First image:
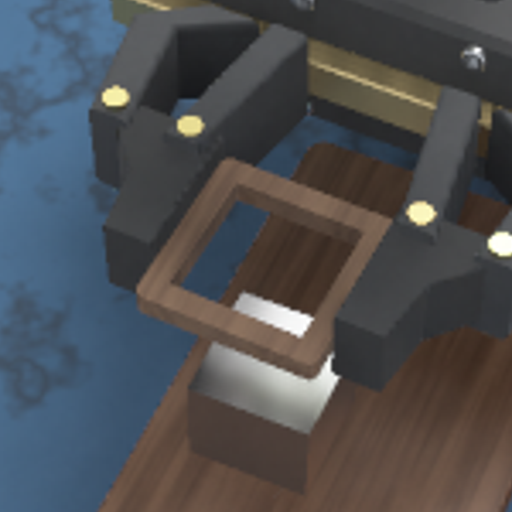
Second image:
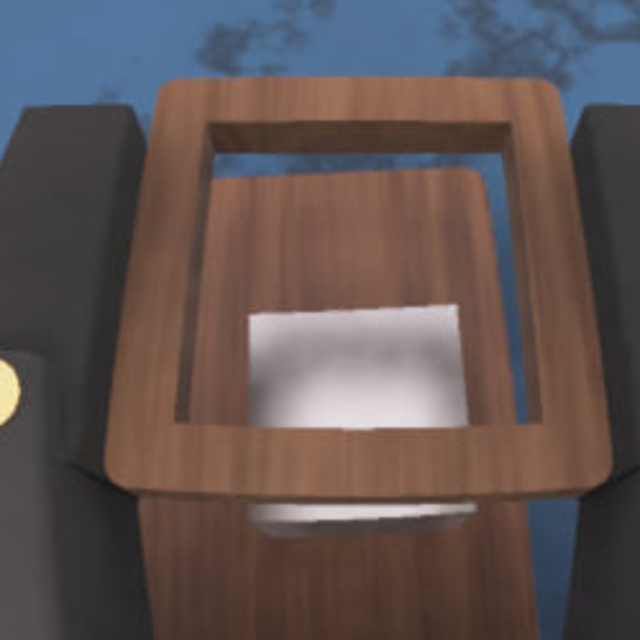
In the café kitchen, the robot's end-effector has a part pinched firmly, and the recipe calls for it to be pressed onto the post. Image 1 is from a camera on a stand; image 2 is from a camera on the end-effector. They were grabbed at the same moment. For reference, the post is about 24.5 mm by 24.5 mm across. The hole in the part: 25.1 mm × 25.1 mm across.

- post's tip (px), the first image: (274, 361)
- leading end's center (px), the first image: (268, 274)
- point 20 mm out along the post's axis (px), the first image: (277, 297)
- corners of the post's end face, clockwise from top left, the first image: (242, 291), (360, 335), (309, 434), (187, 388)
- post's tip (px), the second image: (357, 411)
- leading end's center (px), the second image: (358, 286)
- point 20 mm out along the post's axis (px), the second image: (353, 355)
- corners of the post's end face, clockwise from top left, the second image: (249, 314), (456, 304), (475, 510), (249, 521)
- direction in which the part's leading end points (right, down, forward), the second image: [0.00, 0.53, 0.85]
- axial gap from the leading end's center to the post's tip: 29 mm
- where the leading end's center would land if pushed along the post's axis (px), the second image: (362, 388)
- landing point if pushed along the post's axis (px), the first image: (265, 370)
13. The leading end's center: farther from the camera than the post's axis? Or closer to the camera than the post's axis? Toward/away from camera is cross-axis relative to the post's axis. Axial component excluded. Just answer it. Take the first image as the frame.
closer
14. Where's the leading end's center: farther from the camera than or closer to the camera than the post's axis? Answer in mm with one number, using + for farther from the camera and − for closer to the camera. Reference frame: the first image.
-2
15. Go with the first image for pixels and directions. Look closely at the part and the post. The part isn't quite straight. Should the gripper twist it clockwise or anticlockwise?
anticlockwise
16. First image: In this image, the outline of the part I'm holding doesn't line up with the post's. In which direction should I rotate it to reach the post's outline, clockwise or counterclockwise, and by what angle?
Counterclockwise, 3°.
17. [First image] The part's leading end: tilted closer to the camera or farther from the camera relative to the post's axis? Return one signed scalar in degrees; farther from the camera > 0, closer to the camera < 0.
0
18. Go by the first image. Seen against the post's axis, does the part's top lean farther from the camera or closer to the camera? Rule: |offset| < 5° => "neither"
neither
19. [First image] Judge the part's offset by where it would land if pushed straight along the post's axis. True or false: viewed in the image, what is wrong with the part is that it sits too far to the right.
False
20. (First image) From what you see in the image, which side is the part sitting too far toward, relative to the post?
The left
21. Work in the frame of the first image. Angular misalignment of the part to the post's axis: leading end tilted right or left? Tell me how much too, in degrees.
right, 1°
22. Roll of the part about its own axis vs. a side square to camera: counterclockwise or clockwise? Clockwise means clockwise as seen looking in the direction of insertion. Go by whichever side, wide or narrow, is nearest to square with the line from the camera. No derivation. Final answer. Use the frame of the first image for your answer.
clockwise
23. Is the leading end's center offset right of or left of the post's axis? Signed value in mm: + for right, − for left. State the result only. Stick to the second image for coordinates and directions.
1
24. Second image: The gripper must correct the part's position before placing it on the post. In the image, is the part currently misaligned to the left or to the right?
To the right
